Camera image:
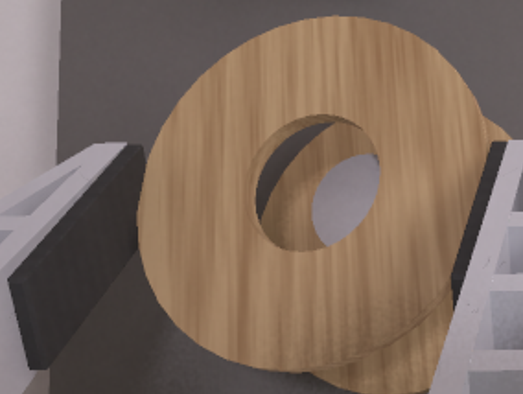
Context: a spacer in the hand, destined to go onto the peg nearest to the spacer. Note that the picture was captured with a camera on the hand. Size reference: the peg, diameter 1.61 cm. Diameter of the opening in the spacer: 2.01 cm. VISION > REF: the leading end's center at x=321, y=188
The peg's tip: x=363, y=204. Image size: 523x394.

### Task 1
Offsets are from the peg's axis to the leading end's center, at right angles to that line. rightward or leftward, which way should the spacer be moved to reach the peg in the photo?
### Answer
rightward
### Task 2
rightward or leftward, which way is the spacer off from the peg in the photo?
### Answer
leftward
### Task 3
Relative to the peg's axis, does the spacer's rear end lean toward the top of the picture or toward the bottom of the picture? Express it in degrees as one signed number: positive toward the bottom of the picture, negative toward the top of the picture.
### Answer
0
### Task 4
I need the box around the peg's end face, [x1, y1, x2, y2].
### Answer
[311, 154, 415, 257]
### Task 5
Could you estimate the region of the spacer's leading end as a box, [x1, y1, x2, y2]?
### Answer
[152, 26, 493, 372]
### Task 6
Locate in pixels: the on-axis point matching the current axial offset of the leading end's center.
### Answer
x=346, y=189
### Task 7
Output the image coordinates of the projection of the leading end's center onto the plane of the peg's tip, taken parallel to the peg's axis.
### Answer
x=340, y=203
